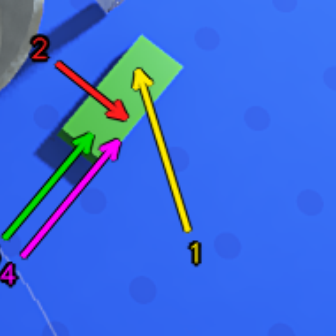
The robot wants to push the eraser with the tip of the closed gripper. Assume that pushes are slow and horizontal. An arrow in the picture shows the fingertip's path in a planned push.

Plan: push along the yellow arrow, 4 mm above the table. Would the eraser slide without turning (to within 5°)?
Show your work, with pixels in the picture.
The push goes from (187, 229) to (138, 71).
In the picture, it goes mostly up.
The center of mass is at (119, 101).
The push's line passes right of the center of mass.
Pushing up, right of the center of mass, turns it counterclockwise.
Answer: No
